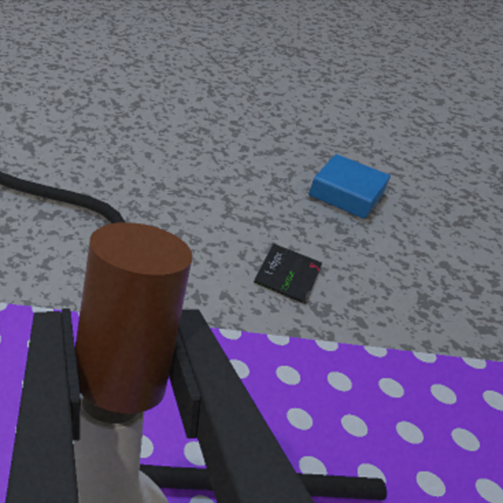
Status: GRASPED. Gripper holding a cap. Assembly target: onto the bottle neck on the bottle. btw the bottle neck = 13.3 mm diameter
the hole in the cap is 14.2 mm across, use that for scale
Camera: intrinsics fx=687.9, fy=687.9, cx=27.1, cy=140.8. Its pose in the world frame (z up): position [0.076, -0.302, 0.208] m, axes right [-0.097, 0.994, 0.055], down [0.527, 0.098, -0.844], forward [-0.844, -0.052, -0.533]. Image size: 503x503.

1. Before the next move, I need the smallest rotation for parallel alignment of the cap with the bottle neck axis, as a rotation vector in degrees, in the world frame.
[4, -4, 1]
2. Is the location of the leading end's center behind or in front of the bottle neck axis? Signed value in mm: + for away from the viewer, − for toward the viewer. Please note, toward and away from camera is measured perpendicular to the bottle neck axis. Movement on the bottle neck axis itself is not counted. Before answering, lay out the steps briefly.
Leading end at [118, 380], bottle neck at [110, 404]
Gap along the axis ≈ 7.9 mm
Pushed straight on, it lands at [115, 415]
Its miss has a component of 10.3 px toward the viewer
Scale that way ≈ 3.39 px/mm
Offset = 10.3 / 3.39 = 3.0 mm
=> -3.0
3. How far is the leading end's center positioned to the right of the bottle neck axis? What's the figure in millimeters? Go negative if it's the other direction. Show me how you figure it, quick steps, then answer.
Leading end at [118, 380], bottle neck at [110, 404]
Gap along the axis ≈ 7.9 mm
Pushed straight on, it lands at [115, 415]
Its miss has a component of 6.2 px to the right
Scale that way ≈ 5.26 px/mm
Offset = 6.2 / 5.26 = 1.2 mm
=> 1.2
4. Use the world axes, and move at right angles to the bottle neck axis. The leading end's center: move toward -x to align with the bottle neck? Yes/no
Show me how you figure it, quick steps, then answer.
Move to the right ≈ -1.2 mm, along [0.07, 0.99, 0.07]
Move away from the viewer ≈ 3.0 mm, along [-0.96, 0.09, -0.26]
x: -1.2 × 0.07 + 3.0 × -0.96 = -3.0 mm
=> yes
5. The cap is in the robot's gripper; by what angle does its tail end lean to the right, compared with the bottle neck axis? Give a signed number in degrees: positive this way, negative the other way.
4
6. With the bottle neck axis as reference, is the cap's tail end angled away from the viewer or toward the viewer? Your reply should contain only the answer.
toward
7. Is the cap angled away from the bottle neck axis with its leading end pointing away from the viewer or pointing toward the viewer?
away
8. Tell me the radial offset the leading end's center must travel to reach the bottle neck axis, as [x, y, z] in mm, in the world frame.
[-3.0, -0.9, -0.9]
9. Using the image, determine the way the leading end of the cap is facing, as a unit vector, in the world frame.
[0.20, -0.02, -0.98]
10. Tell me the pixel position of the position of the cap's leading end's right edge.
[165, 388]
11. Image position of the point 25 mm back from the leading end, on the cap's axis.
[137, 264]
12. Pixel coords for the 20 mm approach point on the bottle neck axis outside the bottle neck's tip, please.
[116, 313]
